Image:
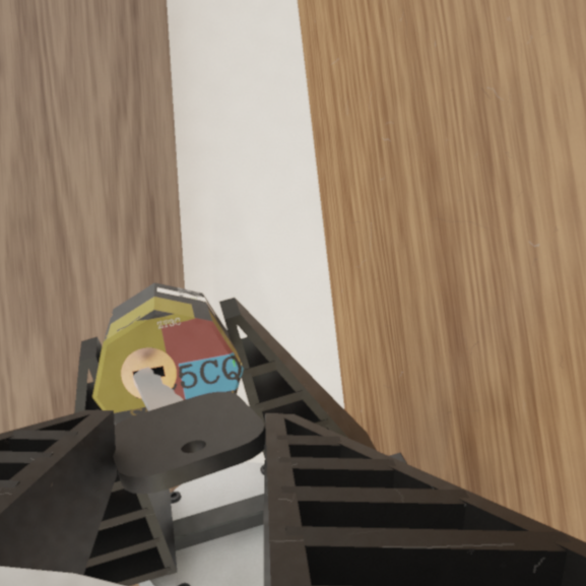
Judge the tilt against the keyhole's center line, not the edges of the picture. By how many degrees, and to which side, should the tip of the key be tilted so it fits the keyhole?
11° to the right
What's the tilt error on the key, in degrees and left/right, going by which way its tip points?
11° left
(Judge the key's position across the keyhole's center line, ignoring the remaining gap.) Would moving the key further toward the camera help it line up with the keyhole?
No
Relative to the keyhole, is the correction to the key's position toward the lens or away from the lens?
Away from the lens
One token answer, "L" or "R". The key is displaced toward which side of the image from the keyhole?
L
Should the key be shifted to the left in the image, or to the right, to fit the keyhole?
It should be shifted to the right.
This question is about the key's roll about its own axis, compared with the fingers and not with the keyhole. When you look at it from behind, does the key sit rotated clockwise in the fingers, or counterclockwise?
counterclockwise
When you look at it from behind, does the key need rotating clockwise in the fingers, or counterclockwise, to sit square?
clockwise
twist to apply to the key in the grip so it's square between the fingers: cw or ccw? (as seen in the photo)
cw
